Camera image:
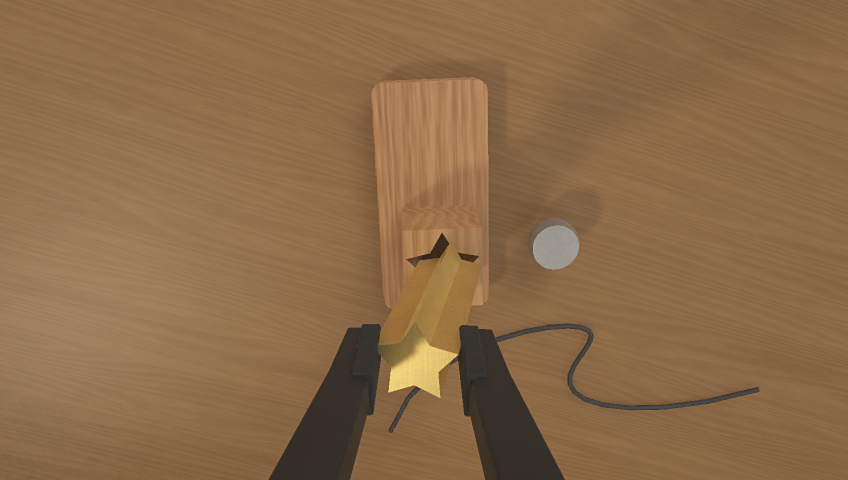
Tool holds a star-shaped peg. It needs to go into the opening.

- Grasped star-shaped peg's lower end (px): (450, 272)
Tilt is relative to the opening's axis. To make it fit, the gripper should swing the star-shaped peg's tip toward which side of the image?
Left
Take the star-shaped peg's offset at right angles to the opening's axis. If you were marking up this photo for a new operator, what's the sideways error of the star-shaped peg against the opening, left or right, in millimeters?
Right, 3 mm
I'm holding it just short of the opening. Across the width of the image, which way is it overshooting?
To the right.
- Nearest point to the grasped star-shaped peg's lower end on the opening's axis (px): (443, 272)
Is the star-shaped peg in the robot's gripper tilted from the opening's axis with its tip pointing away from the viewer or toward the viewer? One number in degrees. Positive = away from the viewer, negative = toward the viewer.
+2
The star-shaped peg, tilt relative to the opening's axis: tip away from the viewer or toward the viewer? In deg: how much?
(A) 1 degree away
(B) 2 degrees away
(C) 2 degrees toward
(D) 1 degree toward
B
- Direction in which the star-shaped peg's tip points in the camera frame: [0.18, -0.30, 0.94]
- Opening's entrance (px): (443, 268)
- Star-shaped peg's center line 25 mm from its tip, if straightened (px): (454, 296)
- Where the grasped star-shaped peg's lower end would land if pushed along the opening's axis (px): (449, 268)
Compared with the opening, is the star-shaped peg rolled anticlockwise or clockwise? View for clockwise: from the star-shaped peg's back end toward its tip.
Clockwise
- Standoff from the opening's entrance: 4 mm
